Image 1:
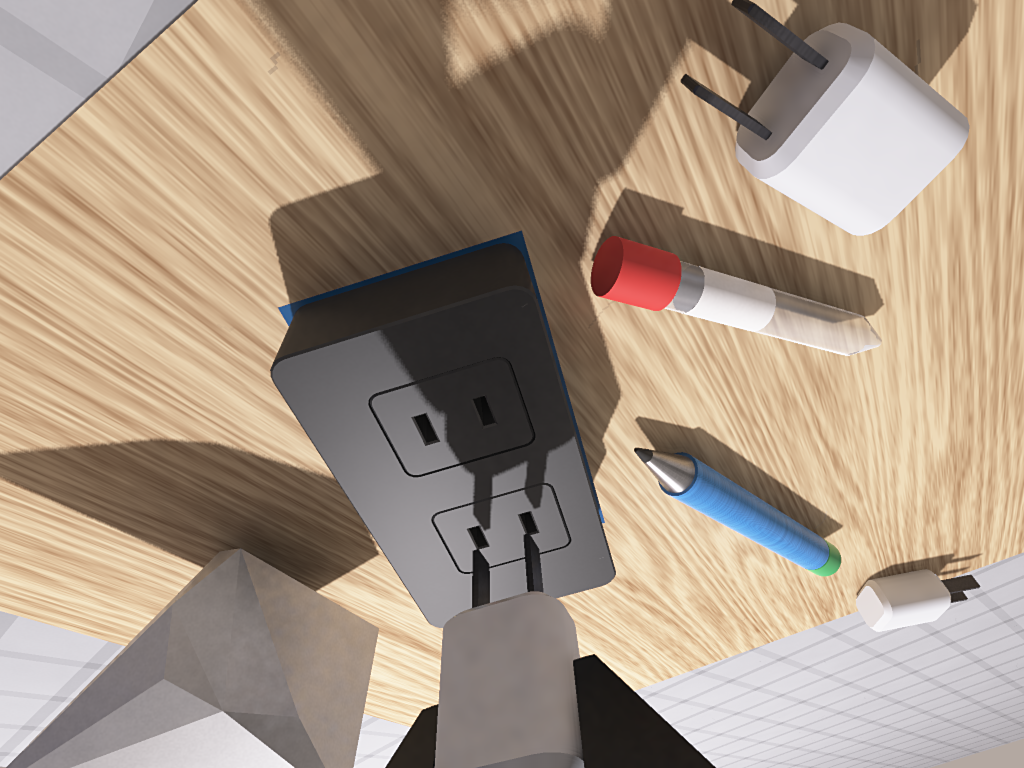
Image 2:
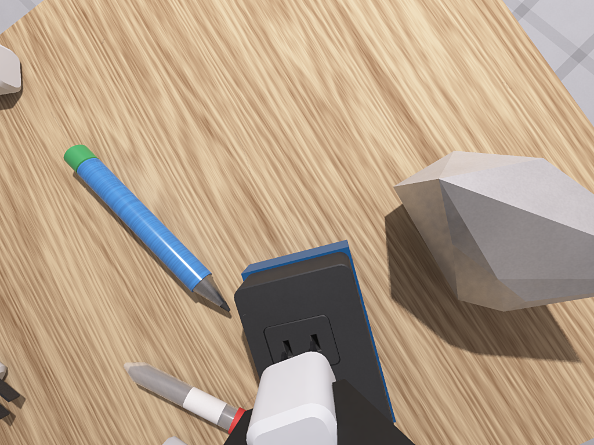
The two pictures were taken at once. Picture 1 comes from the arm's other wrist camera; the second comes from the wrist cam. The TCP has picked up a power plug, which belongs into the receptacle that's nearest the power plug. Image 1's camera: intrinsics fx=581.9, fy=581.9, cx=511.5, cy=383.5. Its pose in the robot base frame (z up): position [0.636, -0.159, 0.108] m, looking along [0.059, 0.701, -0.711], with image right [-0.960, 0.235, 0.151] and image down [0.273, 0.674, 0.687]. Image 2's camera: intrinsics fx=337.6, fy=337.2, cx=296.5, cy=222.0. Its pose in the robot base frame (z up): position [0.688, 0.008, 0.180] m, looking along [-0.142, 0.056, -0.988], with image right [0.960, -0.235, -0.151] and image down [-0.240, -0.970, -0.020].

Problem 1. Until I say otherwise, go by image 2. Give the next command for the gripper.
Tilt the power plug's back end 3 deg left, pivoting on its tip. Twist it 7 deg clockwise, as seen from its back end. Then guide it straight in.
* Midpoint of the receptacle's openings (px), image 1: (503, 530)
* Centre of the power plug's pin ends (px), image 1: (506, 548)
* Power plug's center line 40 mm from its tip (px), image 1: (513, 731)
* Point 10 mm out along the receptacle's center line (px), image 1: (507, 564)
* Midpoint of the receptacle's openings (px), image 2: (301, 346)
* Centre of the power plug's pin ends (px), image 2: (300, 352)
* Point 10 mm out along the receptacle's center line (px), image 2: (299, 358)
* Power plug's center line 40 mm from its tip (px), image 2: (295, 419)
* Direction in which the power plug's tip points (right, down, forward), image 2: [0.04, -0.13, 0.99]
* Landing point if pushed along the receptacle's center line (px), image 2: (301, 345)
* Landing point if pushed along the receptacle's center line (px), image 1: (503, 530)
